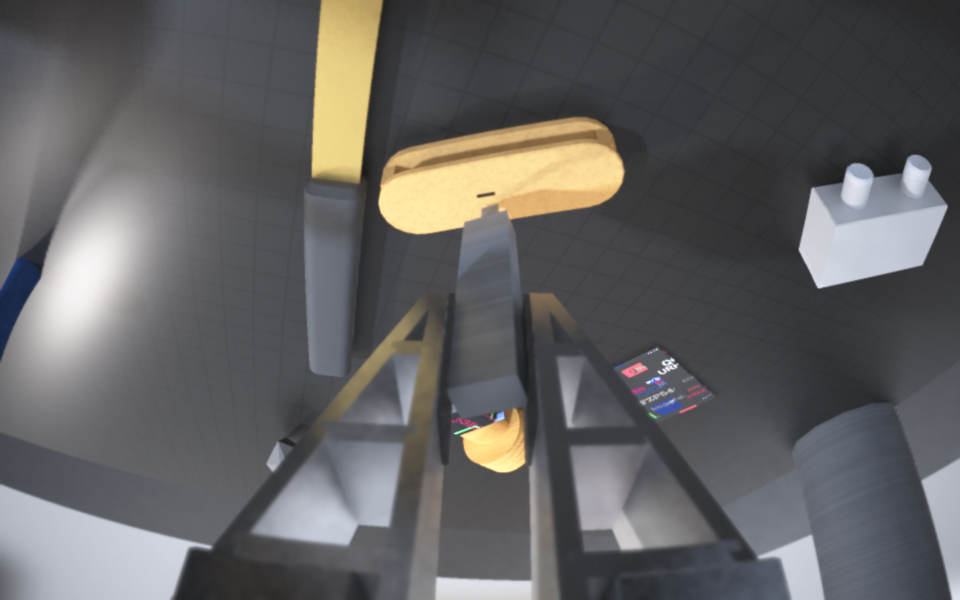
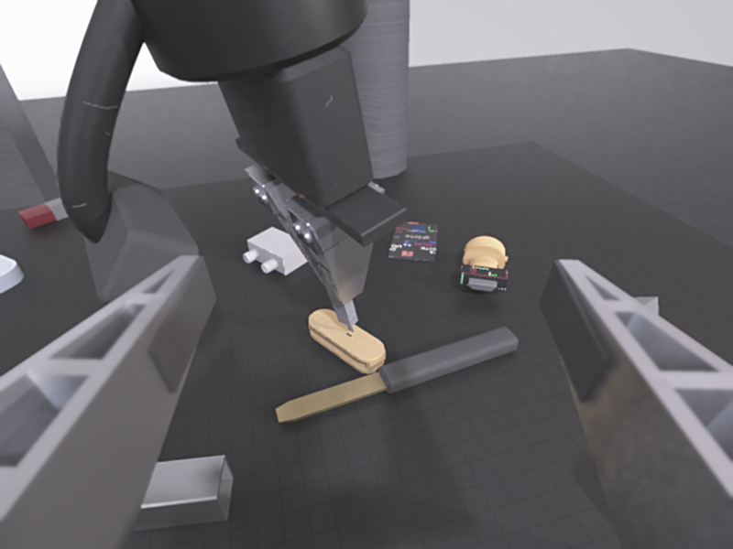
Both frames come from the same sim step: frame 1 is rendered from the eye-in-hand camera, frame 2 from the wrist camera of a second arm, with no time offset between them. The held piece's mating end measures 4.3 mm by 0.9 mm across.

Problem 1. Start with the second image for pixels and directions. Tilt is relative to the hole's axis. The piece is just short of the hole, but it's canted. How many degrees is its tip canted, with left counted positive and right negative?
-9°

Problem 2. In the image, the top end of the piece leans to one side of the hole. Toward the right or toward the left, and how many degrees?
Toward the left, 9°

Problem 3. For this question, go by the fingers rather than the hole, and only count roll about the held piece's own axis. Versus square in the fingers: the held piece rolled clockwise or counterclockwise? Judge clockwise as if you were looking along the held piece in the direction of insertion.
Counterclockwise

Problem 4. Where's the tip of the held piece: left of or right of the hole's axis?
Right

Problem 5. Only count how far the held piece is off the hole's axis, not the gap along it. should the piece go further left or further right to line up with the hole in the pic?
further left

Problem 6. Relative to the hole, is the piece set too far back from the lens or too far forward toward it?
Too far back from the lens, 2.1 mm.

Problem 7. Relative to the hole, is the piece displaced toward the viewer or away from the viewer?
Away from the viewer

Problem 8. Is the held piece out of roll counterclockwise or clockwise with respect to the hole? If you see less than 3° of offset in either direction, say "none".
Counterclockwise

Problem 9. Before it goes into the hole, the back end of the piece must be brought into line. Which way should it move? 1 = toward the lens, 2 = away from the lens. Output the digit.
2

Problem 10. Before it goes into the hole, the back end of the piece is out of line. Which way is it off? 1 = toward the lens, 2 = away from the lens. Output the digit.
1

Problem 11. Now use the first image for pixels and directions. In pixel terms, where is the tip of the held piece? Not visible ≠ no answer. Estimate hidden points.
[490, 207]

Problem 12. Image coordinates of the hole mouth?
[485, 194]

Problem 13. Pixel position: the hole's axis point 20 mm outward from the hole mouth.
[488, 255]

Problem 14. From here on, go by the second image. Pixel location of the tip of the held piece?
[351, 330]

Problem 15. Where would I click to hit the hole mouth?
[349, 334]

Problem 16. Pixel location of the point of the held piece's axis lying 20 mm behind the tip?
[344, 309]

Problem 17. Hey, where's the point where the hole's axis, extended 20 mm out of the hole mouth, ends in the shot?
[347, 310]

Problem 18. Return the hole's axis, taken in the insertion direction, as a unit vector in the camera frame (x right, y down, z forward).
[0.03, 0.81, 0.58]

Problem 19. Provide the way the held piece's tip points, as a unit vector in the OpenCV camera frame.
[0.18, 0.70, 0.69]

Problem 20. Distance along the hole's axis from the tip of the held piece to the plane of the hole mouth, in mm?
1.6 mm

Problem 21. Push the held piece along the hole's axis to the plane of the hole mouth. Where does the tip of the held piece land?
[351, 332]

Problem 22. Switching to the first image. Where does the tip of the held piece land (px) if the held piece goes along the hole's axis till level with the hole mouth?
[489, 202]

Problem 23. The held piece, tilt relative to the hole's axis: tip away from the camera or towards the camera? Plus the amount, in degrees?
Away, 12°
